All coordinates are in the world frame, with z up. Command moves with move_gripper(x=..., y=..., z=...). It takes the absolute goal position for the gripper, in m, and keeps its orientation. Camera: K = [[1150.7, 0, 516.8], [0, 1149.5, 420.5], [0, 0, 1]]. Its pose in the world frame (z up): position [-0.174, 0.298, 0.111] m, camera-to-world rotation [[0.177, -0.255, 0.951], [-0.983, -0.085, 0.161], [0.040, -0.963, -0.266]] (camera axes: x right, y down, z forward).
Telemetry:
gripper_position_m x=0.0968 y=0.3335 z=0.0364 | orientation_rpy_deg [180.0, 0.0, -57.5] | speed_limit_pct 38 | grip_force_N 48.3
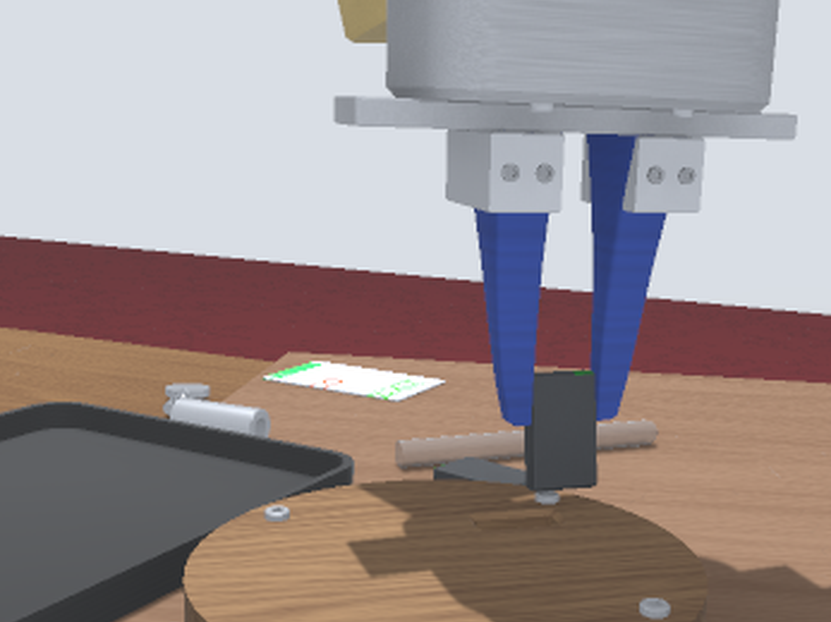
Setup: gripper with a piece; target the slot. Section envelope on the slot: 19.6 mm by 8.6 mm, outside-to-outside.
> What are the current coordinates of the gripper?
x=0.0968 y=0.3335 z=0.0364
